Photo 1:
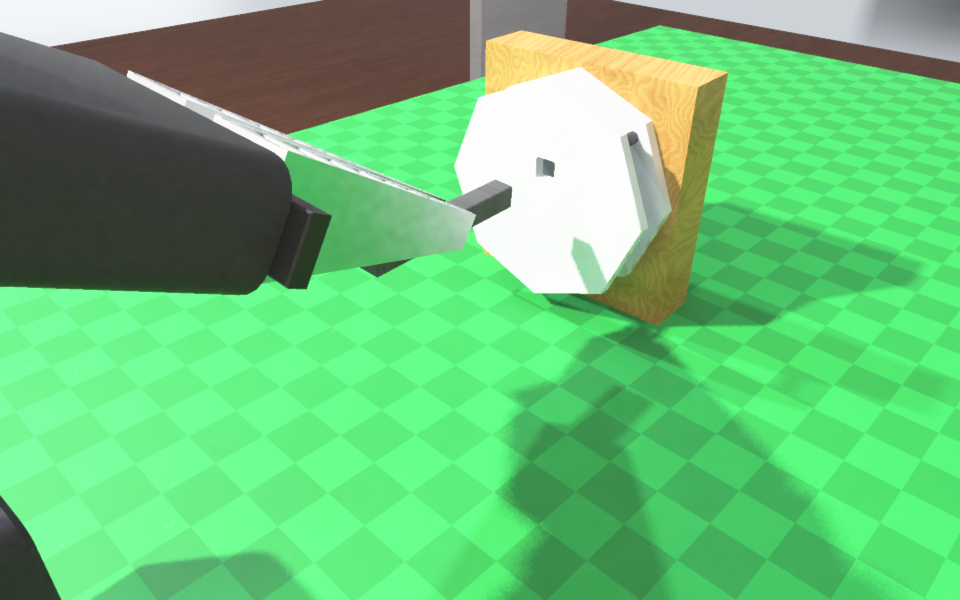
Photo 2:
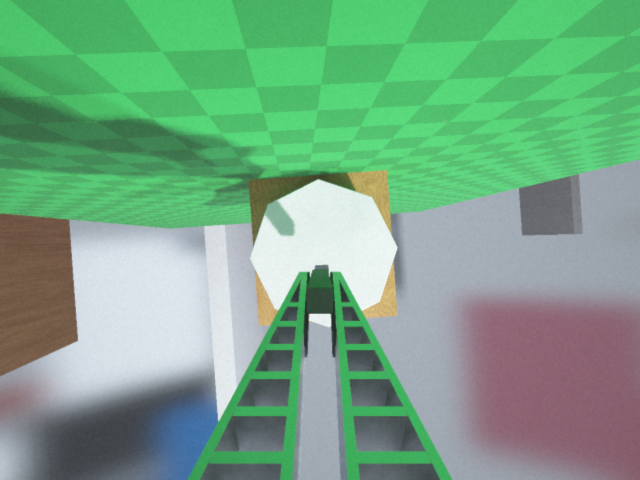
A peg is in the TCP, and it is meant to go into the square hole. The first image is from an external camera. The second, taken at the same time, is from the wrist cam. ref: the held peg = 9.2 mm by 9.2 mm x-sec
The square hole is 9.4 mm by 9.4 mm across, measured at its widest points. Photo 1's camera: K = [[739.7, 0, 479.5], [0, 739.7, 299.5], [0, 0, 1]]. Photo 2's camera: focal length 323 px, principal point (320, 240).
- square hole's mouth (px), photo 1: (545, 170)
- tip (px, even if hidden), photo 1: (503, 193)
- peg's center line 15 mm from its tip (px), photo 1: (477, 206)
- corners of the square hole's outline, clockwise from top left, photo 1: (536, 156), (555, 162), (553, 183), (535, 177)
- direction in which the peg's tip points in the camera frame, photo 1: [0.65, -0.41, 0.64]
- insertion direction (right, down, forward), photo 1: [0.65, -0.41, 0.64]
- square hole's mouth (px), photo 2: (321, 272)
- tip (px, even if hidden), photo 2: (320, 277)
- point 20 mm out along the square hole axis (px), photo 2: (322, 275)
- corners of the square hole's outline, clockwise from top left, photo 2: (314, 265), (328, 264), (329, 278), (315, 279)
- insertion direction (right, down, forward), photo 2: [0.00, 0.00, 1.00]
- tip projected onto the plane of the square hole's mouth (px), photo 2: (320, 272)
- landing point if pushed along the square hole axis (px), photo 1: (547, 170)
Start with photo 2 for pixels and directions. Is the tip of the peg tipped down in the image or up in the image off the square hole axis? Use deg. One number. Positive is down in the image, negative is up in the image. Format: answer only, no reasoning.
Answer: 0.0
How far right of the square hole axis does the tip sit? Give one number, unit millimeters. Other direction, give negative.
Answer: -1.1
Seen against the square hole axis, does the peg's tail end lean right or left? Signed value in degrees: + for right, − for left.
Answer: 0.0
